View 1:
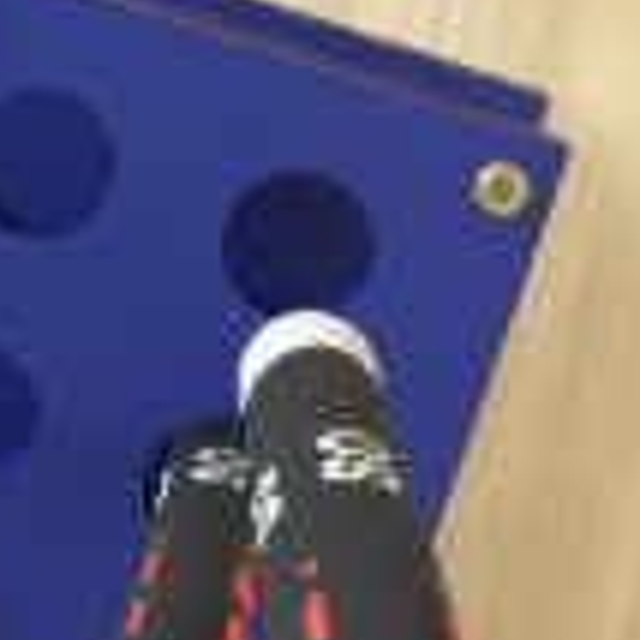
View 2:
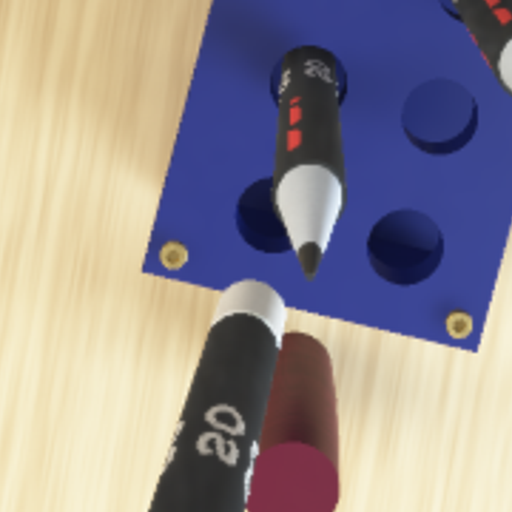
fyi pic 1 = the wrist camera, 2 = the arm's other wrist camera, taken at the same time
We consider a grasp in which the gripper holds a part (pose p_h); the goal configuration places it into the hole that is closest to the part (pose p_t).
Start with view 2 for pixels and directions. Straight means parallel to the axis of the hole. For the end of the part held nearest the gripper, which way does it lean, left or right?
left

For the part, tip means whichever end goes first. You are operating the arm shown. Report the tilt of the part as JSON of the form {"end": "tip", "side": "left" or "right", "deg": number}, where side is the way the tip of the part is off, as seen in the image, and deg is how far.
{"end": "tip", "side": "right", "deg": 5}

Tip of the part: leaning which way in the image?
Right

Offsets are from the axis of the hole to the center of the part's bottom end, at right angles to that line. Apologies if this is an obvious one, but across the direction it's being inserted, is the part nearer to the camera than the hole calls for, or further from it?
nearer

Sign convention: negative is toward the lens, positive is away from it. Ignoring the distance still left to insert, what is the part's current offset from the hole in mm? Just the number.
-1.3

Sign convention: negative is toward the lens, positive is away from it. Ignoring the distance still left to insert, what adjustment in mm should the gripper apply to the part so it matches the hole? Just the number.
1.3

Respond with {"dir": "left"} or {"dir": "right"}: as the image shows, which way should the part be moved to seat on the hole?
{"dir": "right"}
